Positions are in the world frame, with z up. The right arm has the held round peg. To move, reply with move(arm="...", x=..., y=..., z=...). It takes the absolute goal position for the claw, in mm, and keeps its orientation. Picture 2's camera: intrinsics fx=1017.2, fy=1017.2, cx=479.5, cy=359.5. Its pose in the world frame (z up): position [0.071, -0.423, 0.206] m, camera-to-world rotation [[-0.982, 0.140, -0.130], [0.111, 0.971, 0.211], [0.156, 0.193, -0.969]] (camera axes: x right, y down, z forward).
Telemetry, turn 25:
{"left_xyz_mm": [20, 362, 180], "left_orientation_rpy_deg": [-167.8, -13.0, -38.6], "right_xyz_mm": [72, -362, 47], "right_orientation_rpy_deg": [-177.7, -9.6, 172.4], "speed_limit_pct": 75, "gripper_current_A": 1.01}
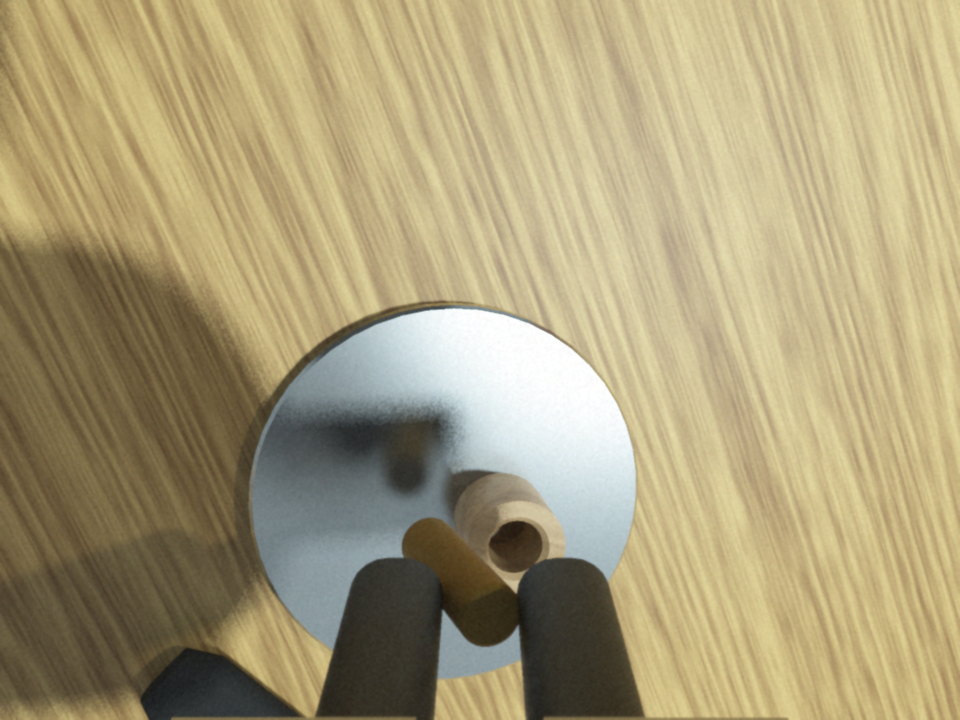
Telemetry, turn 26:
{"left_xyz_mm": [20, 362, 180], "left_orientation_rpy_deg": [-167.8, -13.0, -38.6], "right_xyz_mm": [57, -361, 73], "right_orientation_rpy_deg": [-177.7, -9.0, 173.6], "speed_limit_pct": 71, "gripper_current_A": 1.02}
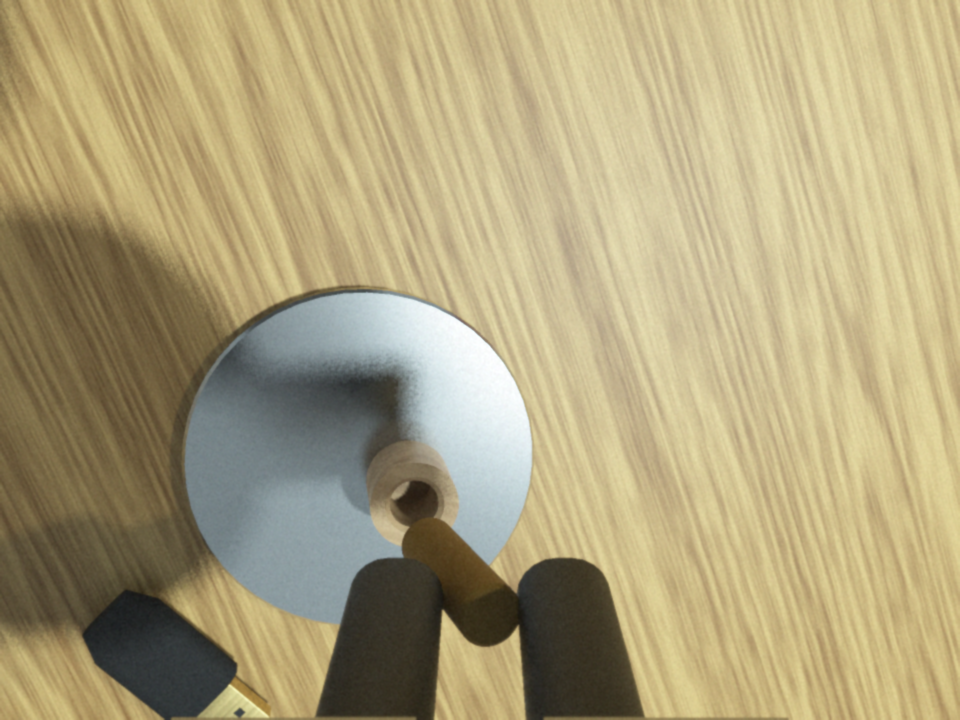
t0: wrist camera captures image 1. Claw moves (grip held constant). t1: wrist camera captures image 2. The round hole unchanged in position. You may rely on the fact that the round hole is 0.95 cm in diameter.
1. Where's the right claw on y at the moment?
-361

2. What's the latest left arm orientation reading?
[-167.8, -13.0, -38.6]

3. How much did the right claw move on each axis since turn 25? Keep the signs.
[-15, 1, 26]
